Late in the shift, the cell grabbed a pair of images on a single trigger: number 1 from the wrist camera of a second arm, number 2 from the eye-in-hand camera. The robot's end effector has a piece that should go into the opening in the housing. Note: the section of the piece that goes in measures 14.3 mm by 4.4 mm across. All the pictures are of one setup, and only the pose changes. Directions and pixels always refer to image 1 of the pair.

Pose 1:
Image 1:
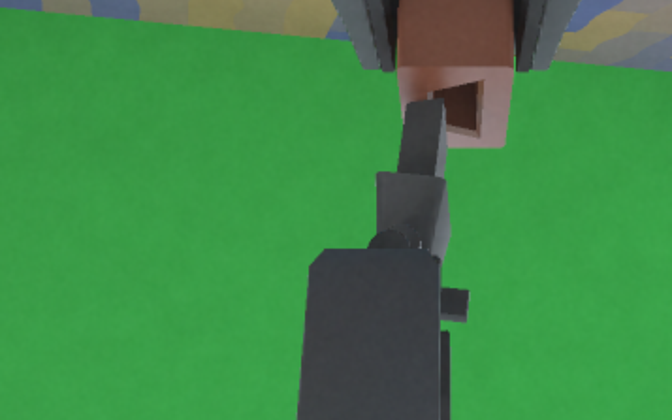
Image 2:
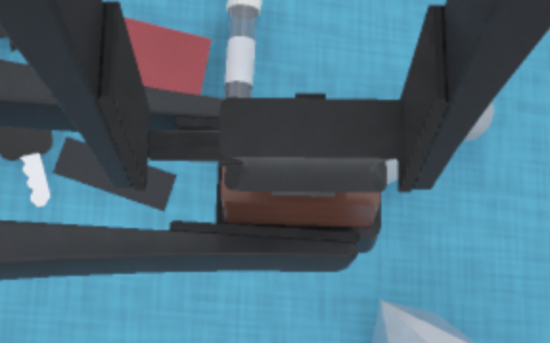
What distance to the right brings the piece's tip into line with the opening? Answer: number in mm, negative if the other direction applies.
3.2

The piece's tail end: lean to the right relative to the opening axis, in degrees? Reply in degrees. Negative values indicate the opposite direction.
-6.0

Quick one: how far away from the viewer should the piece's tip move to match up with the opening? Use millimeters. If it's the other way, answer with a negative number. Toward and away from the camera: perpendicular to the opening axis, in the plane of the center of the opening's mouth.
-0.3

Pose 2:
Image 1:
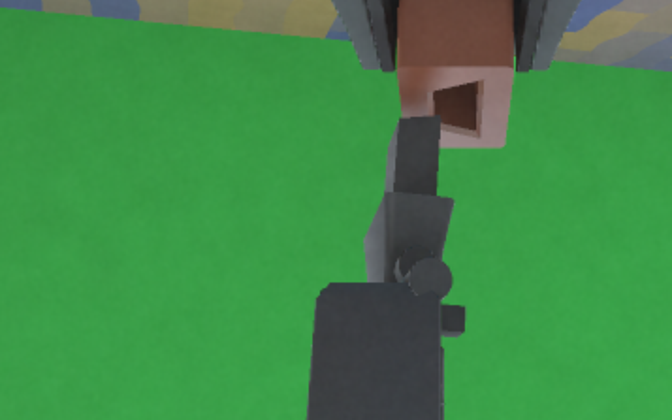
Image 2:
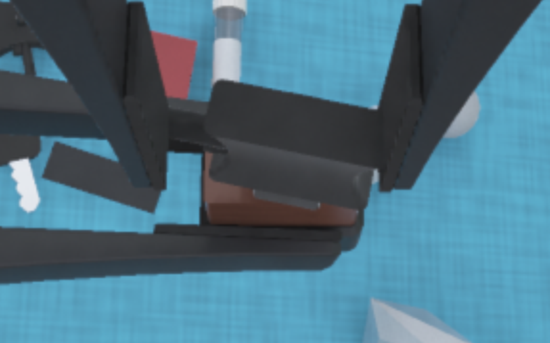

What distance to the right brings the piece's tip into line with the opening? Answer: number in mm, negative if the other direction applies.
5.0

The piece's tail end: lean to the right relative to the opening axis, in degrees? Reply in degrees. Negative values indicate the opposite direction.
-2.5

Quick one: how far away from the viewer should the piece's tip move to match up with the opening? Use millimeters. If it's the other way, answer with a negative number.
-0.9

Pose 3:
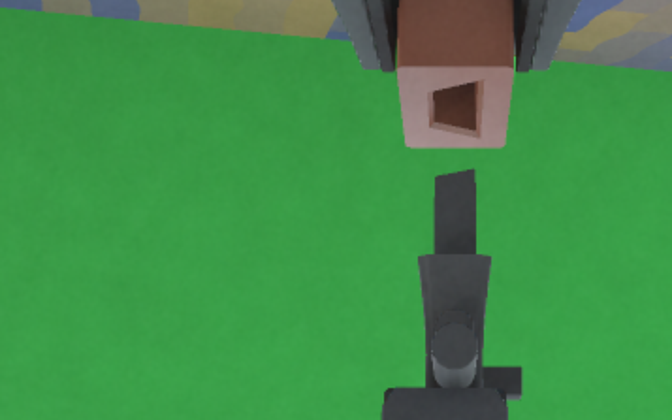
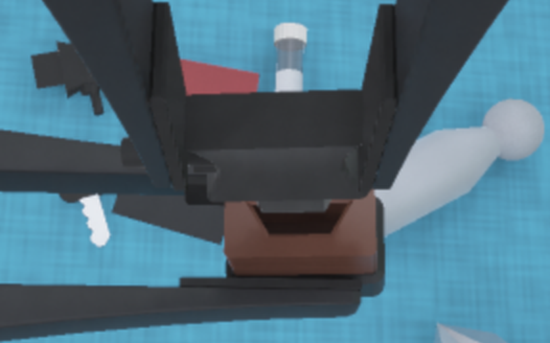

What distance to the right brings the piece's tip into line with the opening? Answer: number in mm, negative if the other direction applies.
0.0

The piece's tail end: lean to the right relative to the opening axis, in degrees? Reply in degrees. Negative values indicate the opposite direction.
0.1

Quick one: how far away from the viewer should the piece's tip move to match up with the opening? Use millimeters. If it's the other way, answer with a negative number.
0.2

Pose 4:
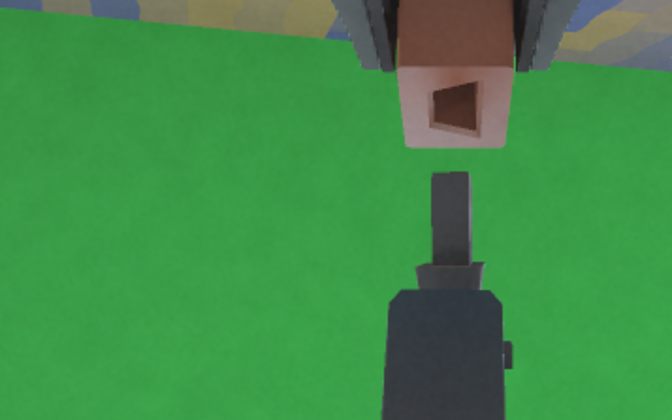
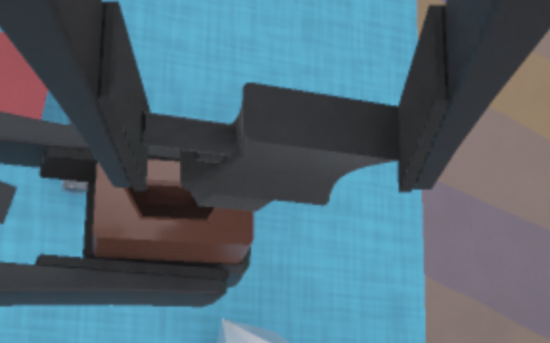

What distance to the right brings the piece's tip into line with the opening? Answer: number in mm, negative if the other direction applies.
0.3

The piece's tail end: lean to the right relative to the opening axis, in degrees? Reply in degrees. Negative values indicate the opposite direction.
0.7

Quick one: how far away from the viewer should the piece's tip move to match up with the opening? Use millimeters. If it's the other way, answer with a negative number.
-7.0

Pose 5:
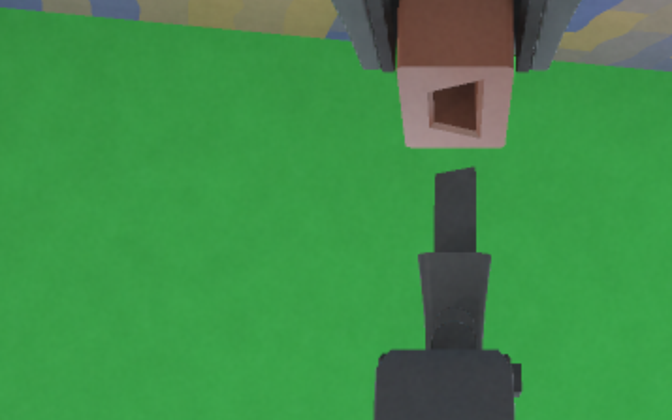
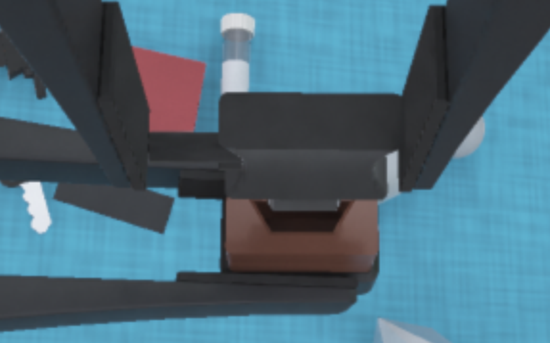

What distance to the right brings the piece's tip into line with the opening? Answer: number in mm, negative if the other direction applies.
0.0

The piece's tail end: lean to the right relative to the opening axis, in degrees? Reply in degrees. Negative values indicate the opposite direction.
0.0

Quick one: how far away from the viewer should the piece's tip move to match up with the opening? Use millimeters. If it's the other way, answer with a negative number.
0.0

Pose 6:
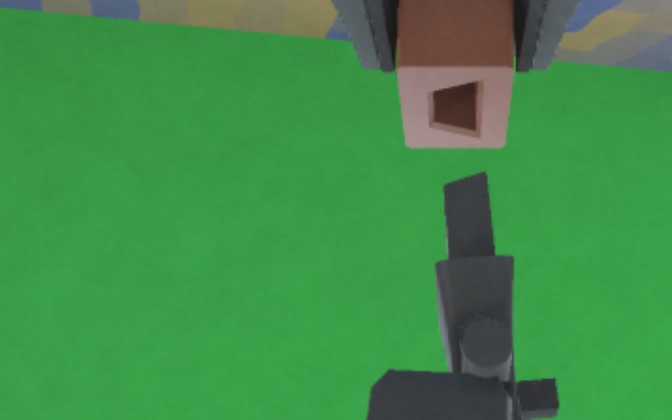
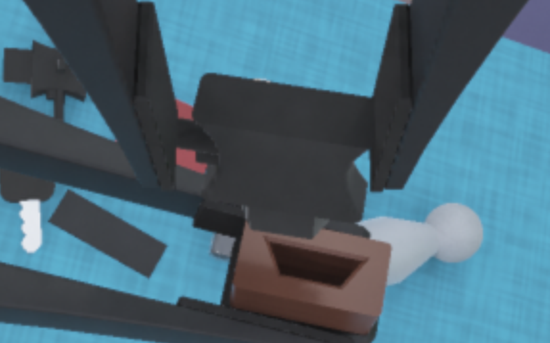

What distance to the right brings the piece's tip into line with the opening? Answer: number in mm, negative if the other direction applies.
-1.1

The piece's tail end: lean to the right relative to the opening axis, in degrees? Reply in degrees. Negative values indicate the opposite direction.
5.0

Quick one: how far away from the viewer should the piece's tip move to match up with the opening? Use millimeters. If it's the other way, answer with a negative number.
6.3
